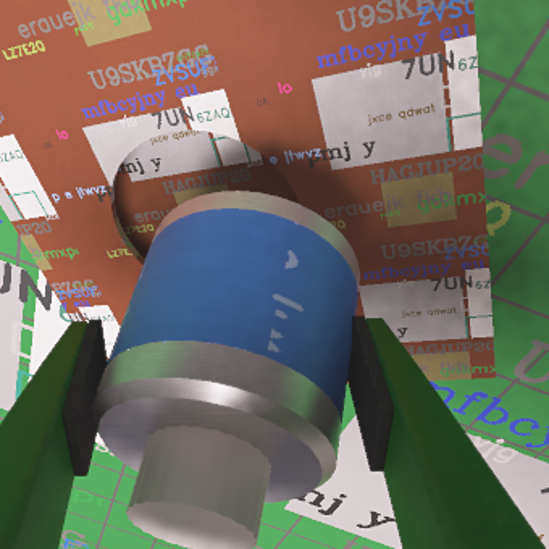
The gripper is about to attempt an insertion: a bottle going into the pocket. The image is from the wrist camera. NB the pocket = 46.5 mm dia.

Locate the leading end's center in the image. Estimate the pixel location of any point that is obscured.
[256, 263]
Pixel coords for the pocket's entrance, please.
[205, 222]
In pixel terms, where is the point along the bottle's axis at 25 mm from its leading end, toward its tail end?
[230, 369]
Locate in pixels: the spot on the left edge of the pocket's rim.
[111, 186]
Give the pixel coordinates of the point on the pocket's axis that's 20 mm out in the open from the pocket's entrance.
[182, 275]
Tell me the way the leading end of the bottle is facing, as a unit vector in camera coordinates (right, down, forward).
[0.20, -0.81, 0.55]
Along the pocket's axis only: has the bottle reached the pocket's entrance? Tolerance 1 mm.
No
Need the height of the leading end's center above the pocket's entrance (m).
0.025
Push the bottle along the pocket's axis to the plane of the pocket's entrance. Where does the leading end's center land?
[277, 194]
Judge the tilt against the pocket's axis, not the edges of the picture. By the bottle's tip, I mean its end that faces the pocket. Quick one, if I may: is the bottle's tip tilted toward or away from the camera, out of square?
Toward
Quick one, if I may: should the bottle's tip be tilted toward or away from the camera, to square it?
Away
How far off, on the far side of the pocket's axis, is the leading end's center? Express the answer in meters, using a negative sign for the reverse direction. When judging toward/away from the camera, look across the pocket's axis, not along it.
-0.014
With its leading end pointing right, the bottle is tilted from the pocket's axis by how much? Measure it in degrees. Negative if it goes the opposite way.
-3
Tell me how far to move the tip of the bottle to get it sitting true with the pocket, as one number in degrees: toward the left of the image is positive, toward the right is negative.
-3°
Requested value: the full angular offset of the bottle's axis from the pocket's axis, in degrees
10
